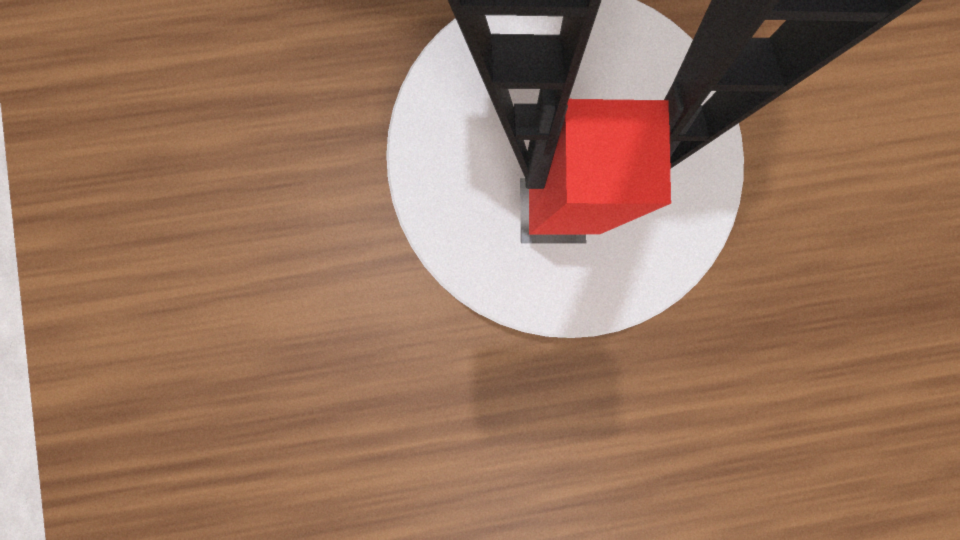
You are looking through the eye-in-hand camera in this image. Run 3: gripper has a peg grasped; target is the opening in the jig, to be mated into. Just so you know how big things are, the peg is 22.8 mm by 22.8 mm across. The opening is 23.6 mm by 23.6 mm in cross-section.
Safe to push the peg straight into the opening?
Yes. It's lined up and straight, so guide it straight in.
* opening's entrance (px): (553, 210)
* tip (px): (563, 199)
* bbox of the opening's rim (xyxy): [520, 178, 586, 243]
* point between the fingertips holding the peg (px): (586, 177)
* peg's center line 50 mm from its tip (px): (613, 155)
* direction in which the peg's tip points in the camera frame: [-0.05, 0.06, 1.00]
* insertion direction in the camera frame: [-0.04, 0.06, 1.00]
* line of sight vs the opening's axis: 15°
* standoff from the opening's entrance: 18.3 mm
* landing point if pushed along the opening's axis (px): (553, 209)
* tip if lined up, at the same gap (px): (563, 200)
